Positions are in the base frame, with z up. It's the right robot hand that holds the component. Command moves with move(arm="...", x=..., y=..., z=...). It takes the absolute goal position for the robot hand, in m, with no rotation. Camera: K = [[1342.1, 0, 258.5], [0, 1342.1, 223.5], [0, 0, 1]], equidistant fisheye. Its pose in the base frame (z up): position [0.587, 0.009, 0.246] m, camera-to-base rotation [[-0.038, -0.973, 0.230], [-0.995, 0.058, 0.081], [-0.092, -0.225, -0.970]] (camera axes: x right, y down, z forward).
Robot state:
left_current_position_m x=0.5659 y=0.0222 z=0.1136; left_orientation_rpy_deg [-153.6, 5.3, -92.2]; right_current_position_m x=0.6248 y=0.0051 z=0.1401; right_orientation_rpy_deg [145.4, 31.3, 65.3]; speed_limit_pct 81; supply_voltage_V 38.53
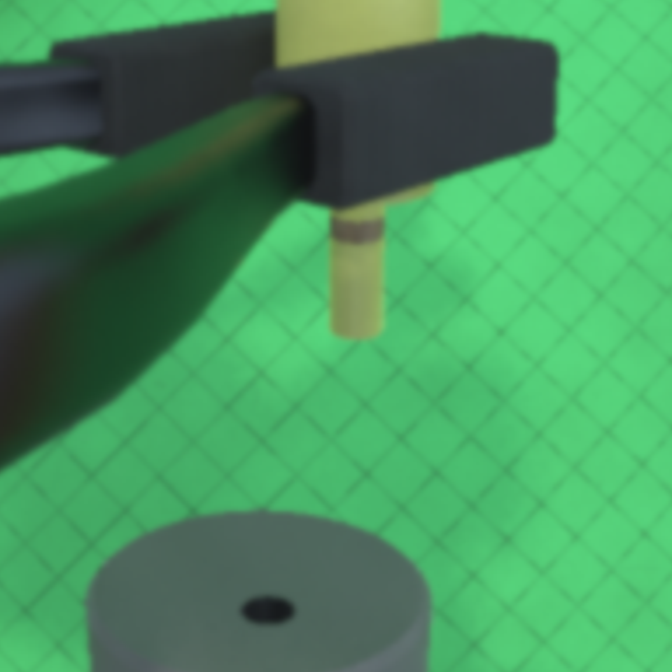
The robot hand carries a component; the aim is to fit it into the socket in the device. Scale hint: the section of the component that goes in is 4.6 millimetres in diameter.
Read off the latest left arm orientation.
[-153.6, 5.3, -92.2]
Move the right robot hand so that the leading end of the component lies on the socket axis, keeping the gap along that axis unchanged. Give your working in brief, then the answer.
Now at x=0.6248 y=0.0051 z=0.1401
Move by x=-0.0017 y=0.0072 z=0.0041
x: 0.6248 - 0.0017 = 0.6231
y: 0.0051 + 0.0072 = 0.0123
z: 0.1401 + 0.0041 = 0.1442
Answer: move(arm="right", x=0.6231, y=0.0123, z=0.1442)
